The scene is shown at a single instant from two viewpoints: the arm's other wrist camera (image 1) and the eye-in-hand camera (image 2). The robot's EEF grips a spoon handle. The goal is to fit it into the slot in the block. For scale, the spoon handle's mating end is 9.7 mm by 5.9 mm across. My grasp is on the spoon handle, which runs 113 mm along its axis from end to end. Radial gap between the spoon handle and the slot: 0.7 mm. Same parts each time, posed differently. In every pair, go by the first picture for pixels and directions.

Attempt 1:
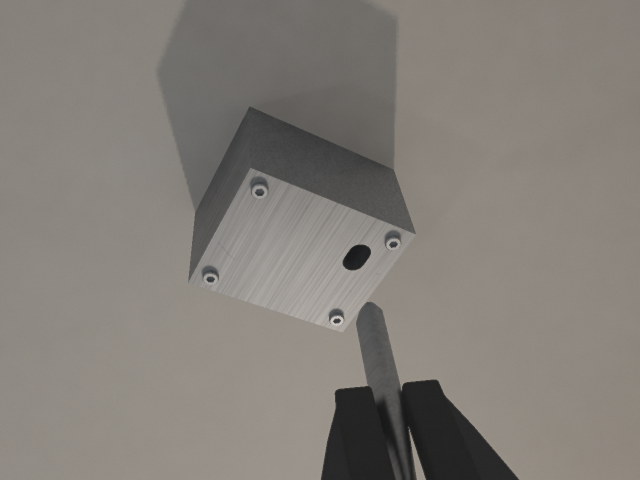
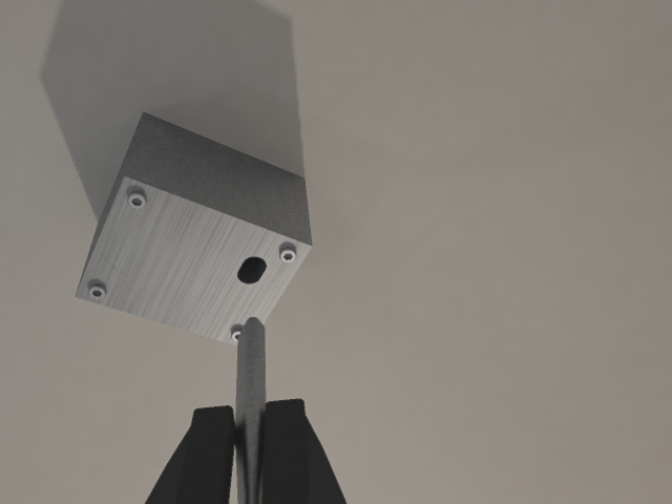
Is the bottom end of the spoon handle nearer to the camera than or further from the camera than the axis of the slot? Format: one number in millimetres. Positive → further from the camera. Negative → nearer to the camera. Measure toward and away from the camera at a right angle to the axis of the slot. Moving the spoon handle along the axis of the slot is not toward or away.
0.4
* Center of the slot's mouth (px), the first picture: (356, 257)

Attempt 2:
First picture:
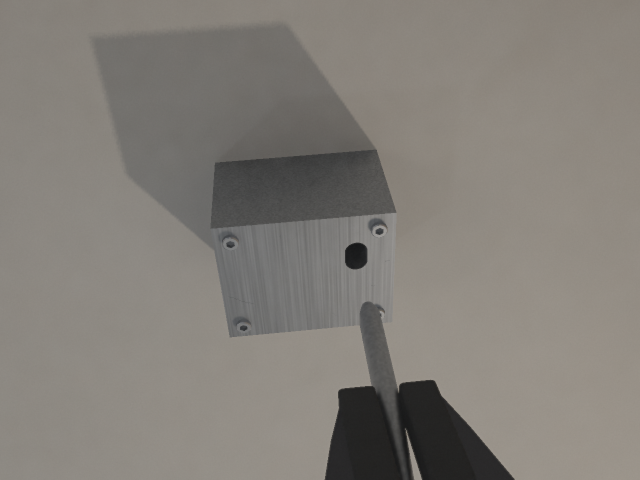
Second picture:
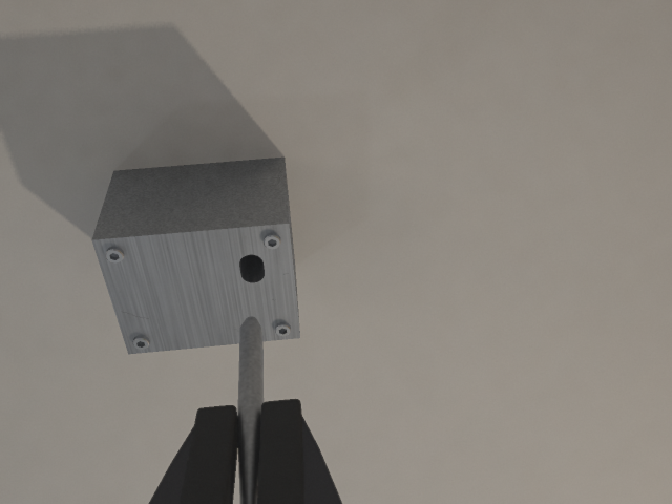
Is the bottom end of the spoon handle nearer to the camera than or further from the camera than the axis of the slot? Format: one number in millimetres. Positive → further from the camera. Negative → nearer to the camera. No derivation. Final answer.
0.0
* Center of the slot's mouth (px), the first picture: (356, 256)

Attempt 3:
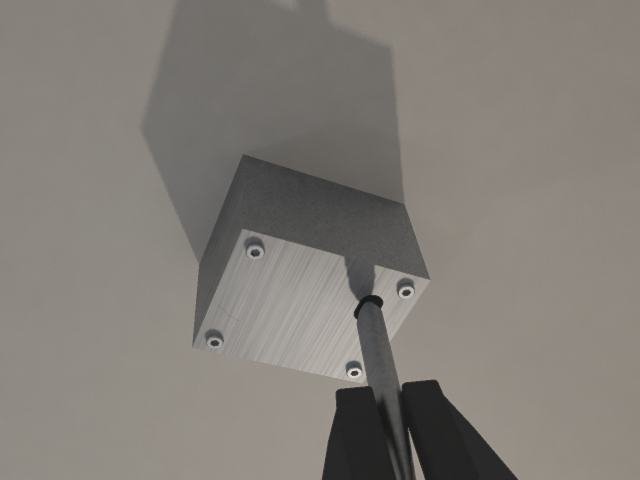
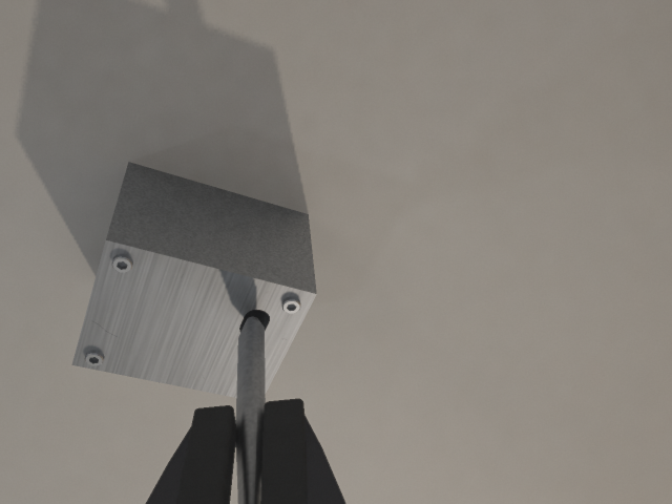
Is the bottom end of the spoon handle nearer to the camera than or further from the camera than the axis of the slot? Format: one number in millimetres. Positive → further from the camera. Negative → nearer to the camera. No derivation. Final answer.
-2.2
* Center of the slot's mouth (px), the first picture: (368, 308)
